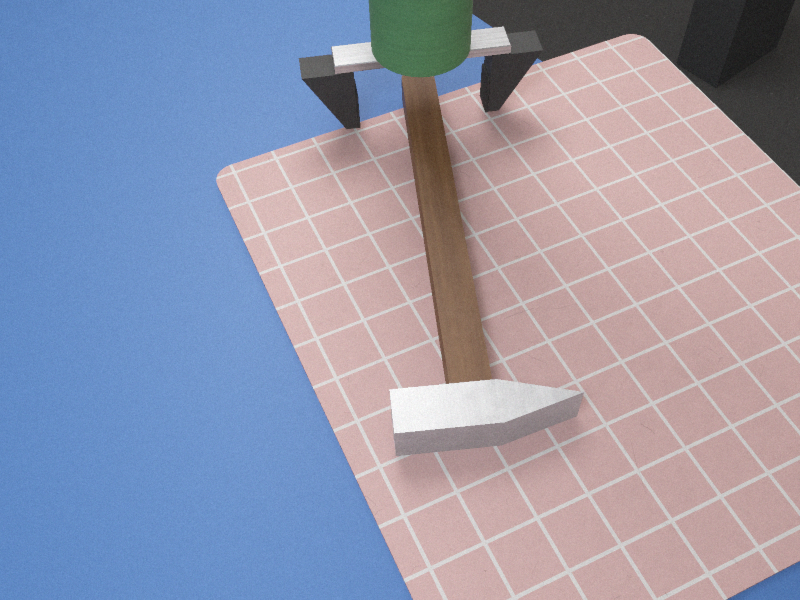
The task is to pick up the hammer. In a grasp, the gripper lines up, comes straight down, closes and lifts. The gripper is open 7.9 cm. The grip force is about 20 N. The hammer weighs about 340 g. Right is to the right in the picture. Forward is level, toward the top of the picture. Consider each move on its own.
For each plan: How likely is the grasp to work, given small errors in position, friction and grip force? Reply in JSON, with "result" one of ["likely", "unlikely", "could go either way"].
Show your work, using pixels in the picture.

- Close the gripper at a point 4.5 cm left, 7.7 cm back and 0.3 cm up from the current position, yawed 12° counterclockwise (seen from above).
Open fingertips: (279, 219) and (409, 181)
Their height above the table: 0.7 cm
Way in: a finger hits the hammer at (417, 177).
Answer: {"result": "unlikely"}

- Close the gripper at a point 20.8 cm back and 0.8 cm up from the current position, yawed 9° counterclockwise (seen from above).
Open fingertips: (349, 414) and (503, 367)
Their height above the table: 1.2 cm
Way in: clear.
The fingers overlap it by 1.1 cm from their tips.
Width at the pads: 5.3 cm
Once gripped, the pads press on it about 10° from head-on.
Weight: about 340 g
Center of mass: (463, 382), 1.3 cm horizontally from the middle of where it's gripped
The pads can hold that.
Answer: {"result": "likely"}

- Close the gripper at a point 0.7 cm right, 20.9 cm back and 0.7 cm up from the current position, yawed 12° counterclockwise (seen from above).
Open fingertips: (364, 420) and (515, 368)
Their height above the table: 1.1 cm
Way in: clear.
The fingers overlap it by 1.2 cm from their tips.
Width at the pads: 5.5 cm
Once gripped, the pads press on it about 15° from head-on.
Weight: about 340 g
Center of mass: (463, 382), 1.3 cm horizontally from the middle of where it's gripped
The pads can hold that.
Answer: {"result": "likely"}

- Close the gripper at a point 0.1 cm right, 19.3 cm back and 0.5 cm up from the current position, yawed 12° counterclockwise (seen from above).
Open fingertips: (353, 392) and (502, 342)
Their height above the table: 1.0 cm
Way in: clear.
The fingers overlap it by 0.8 cm from their tips.
Width at the pads: 2.0 cm
Once gripped, the pads press on it head-on.
Weight: about 340 g
Center of mass: (463, 382), 1.6 cm horizontally from the middle of where it's gripped
The pads can hold that.
Answer: {"result": "likely"}

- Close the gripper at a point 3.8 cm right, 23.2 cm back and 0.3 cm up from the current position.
Open fingertips: (425, 451) and (590, 425)
Their height above the table: 0.8 cm
Way in: a finger hits the hammer at (424, 430).
Answer: {"result": "unlikely"}
